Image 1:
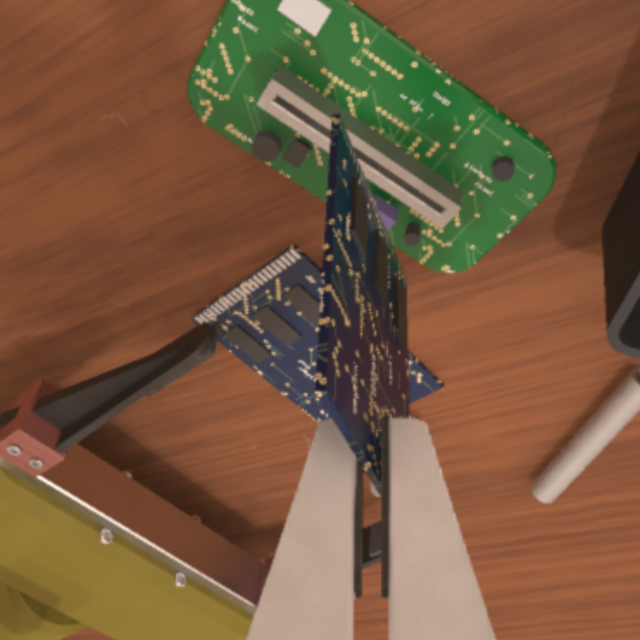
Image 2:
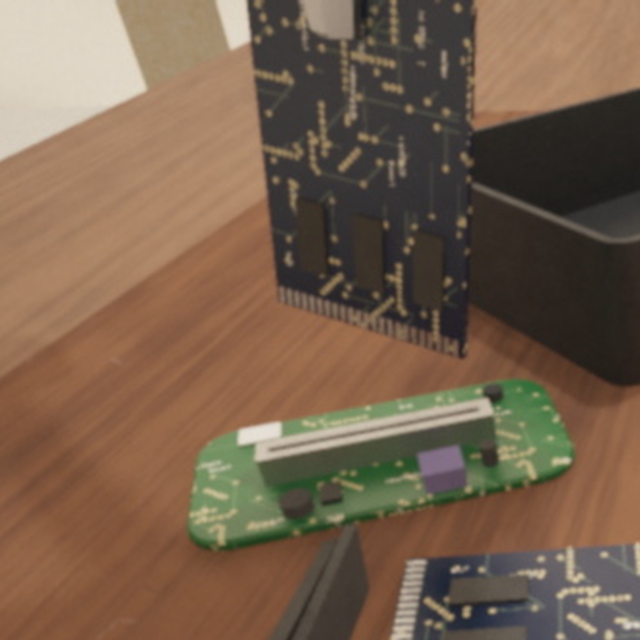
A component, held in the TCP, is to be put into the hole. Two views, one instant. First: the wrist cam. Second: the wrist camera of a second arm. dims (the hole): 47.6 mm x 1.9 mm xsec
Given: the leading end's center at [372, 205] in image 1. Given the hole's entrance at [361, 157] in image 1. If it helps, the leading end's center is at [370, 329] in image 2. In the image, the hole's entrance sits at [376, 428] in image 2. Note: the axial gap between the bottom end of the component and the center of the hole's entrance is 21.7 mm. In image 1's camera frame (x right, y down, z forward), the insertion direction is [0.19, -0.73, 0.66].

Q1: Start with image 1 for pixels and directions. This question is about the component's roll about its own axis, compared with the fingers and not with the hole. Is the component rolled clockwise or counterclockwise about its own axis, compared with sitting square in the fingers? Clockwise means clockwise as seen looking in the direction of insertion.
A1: counterclockwise
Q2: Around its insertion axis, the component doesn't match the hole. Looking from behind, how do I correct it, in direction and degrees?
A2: Counter-clockwise by 39°
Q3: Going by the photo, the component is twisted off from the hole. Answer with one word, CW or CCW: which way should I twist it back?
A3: CCW
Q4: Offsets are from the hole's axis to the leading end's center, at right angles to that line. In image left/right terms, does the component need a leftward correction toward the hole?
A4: Yes
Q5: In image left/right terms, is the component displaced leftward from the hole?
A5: No
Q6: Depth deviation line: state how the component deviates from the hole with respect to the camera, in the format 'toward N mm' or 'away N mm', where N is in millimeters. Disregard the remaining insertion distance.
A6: toward 3.5 mm
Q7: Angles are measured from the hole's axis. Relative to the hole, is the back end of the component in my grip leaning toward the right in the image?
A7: Yes
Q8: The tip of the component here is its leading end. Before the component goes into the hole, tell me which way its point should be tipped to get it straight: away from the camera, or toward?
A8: Away
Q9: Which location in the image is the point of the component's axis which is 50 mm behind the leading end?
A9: [371, 392]
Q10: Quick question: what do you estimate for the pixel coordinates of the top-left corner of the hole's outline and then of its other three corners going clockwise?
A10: [277, 96], [444, 209], [439, 214], [273, 102]
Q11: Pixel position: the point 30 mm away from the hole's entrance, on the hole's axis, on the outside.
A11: [337, 233]
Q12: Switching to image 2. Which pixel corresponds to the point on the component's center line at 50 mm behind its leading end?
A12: [359, 75]
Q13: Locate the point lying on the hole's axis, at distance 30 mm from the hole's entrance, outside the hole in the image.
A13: [343, 306]
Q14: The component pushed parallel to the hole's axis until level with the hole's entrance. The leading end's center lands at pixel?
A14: [391, 414]
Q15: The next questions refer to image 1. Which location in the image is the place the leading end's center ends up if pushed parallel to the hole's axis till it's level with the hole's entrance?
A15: [387, 151]
